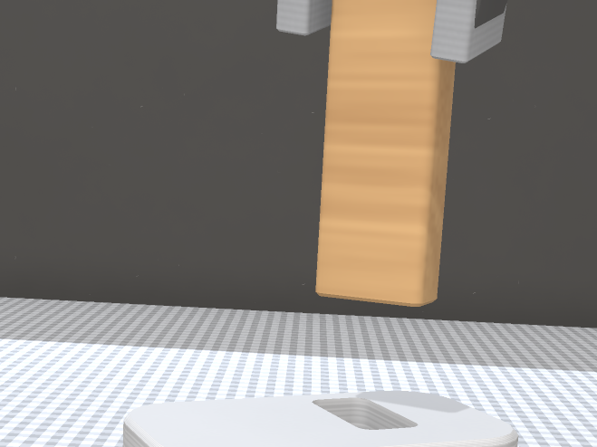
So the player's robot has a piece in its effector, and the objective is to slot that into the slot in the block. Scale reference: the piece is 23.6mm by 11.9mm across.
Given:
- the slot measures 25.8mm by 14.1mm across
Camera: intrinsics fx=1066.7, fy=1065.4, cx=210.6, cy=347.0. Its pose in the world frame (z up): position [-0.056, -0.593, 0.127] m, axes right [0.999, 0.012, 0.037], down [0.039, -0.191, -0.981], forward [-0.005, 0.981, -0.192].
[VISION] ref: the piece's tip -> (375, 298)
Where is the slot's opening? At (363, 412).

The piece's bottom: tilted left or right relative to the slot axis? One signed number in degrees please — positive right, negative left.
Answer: 0

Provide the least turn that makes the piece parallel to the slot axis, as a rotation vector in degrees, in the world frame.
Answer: [0, 0, 0]

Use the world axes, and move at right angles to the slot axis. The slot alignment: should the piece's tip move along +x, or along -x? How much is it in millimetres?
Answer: -x, 0.8 mm

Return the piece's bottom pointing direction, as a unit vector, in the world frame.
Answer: [0.00, 0.00, -1.00]

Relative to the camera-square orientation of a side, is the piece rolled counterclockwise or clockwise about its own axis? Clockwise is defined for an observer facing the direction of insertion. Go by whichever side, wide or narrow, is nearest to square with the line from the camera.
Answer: Clockwise

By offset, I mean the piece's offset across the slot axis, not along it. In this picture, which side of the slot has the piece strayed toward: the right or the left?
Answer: It has strayed toward the right.

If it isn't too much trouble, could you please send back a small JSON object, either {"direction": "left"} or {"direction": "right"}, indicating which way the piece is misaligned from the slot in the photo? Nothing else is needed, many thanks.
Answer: {"direction": "right"}

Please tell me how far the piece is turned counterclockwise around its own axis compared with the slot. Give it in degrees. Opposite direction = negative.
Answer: 39
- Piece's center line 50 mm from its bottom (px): (392, 51)
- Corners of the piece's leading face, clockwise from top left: (316, 295), (336, 290), (434, 301), (417, 307)
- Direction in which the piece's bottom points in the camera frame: [-0.04, 0.98, 0.19]
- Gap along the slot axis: 25.0 mm
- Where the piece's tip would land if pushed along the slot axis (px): (367, 414)
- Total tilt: 0°
